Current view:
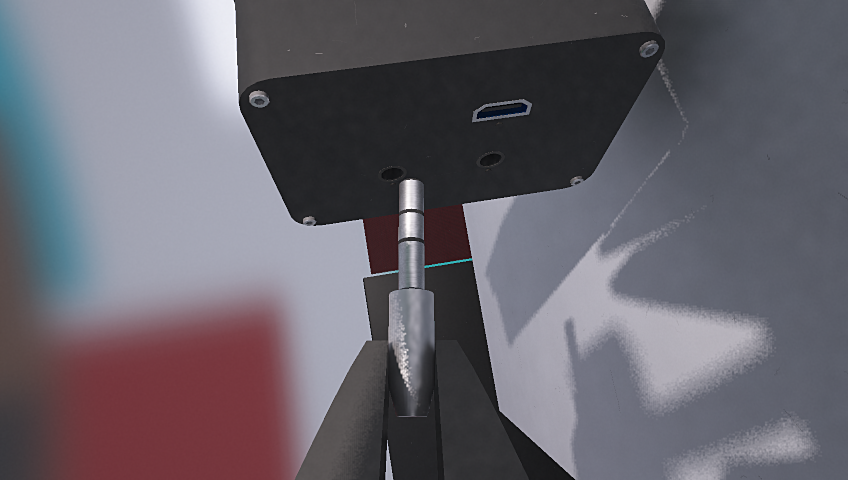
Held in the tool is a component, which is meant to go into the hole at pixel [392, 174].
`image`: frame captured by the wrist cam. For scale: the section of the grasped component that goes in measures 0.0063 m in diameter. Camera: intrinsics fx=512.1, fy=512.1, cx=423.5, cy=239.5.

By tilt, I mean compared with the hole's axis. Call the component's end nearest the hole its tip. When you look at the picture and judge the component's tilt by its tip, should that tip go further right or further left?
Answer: The tip should go further left.

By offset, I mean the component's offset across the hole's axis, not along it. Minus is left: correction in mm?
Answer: -5 mm

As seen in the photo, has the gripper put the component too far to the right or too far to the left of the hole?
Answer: It has put it too far to the right.

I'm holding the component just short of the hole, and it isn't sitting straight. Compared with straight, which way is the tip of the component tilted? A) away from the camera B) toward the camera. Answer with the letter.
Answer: B

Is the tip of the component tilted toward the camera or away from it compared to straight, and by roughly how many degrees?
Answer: Toward the camera, 4°

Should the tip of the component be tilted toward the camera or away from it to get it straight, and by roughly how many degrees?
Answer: Away from the camera, 4°

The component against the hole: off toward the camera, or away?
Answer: toward the camera

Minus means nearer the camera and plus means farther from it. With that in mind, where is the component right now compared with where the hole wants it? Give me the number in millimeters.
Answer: -22 mm
